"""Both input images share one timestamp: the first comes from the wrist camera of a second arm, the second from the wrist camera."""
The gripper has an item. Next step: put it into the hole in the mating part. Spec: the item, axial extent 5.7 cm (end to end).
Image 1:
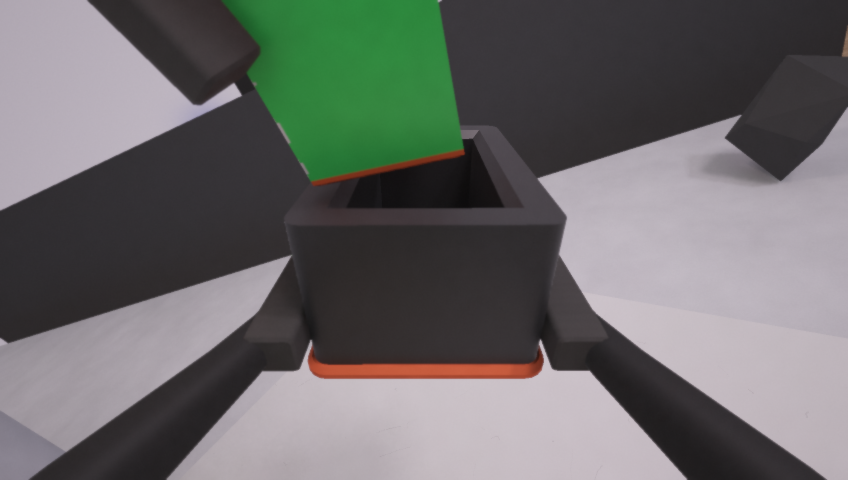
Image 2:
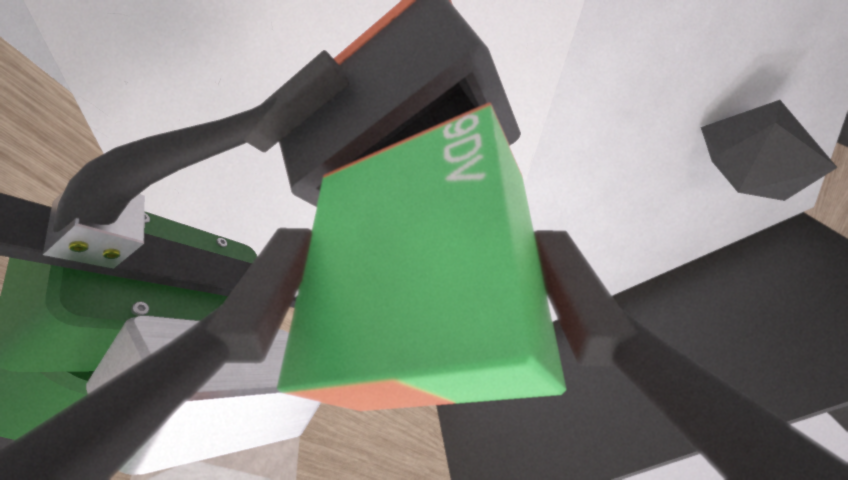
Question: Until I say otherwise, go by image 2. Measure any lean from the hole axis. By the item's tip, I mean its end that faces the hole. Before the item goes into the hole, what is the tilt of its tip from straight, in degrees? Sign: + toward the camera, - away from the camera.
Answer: -10°
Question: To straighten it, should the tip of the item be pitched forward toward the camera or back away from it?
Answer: The tip should be pitched forward toward the camera.
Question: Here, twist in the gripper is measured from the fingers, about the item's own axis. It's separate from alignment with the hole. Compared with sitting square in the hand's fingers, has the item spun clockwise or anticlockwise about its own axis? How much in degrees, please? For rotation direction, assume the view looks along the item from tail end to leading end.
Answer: 29° anticlockwise
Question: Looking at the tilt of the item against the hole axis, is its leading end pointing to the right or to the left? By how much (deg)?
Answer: 20° right
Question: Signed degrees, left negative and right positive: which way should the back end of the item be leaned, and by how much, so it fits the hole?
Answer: +20°
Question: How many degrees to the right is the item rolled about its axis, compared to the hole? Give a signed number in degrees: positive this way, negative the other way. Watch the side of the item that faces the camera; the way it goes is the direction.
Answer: 0
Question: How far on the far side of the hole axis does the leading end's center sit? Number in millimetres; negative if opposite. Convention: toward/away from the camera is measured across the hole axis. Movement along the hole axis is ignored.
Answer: -7.0
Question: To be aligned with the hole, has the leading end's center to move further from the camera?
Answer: yes
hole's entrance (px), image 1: (425, 157)
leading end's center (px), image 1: (392, 105)
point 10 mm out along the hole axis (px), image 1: (424, 110)
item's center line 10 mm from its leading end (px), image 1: (377, 56)
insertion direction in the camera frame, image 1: [0.00, 0.87, 0.50]
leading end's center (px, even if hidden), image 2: (423, 173)
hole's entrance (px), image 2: (415, 161)
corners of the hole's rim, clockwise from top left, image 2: (325, 187), (468, 81), (496, 138), (376, 219)
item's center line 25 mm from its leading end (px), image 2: (422, 250)
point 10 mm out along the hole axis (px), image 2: (427, 185)
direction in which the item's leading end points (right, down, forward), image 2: [0.01, -0.83, 0.55]
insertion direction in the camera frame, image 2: [-0.36, -0.80, 0.47]
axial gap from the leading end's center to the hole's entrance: 10.7 mm
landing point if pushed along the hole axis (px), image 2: (409, 146)
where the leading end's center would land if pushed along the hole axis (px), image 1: (395, 155)
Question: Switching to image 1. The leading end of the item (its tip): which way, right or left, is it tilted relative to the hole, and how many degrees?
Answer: Right, 14°
